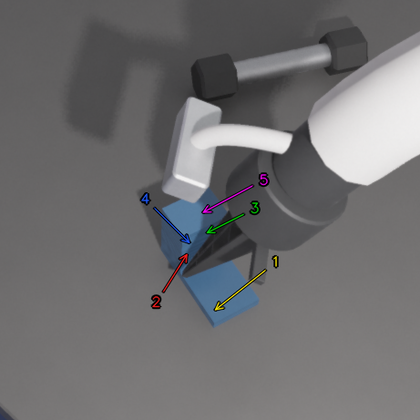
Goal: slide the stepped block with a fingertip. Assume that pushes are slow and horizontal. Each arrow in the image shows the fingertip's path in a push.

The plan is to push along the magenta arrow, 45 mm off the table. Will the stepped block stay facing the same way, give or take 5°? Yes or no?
No

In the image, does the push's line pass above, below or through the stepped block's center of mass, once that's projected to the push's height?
Above it

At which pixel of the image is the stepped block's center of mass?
(198, 244)

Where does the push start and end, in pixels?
From (252, 185) to (203, 212)
